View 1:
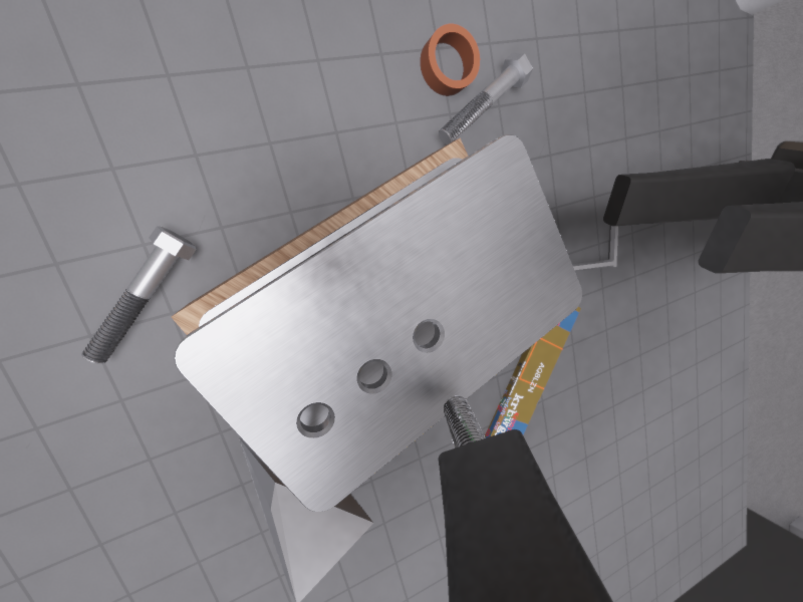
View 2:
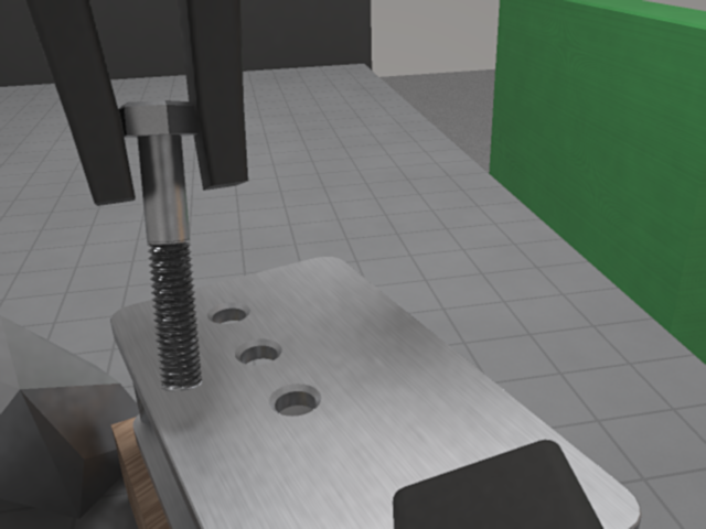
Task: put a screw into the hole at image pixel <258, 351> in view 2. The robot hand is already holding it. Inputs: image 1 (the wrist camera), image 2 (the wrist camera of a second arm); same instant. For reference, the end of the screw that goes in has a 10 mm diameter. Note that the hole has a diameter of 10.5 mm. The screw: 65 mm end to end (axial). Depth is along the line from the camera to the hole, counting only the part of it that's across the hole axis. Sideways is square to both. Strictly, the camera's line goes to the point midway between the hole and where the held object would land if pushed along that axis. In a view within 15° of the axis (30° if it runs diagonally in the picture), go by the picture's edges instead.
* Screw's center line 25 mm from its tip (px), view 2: (172, 281)
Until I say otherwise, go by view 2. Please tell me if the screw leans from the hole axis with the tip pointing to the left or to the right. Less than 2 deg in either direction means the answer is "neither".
Left
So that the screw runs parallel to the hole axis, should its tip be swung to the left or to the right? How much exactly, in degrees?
Right, 3 deg
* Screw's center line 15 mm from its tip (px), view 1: (465, 430)
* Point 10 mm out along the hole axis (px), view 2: (255, 320)
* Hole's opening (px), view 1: (374, 376)
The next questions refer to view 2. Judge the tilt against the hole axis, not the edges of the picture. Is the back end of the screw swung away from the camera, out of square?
Yes
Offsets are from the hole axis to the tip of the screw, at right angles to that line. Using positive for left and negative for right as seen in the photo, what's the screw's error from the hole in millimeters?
+20 mm
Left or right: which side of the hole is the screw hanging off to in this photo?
left
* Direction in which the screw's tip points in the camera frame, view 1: [-0.04, -0.20, 0.98]
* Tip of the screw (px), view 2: (181, 385)
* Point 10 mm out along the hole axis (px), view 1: (382, 387)
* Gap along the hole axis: 9 mm
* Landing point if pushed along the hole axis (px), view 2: (186, 416)
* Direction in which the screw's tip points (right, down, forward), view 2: [0.05, 0.99, 0.15]
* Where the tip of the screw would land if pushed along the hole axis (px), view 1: (444, 397)
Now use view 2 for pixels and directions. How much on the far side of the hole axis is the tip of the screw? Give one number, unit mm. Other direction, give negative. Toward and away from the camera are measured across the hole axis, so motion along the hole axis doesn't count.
-23
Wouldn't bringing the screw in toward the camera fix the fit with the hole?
No
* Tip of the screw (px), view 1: (456, 407)
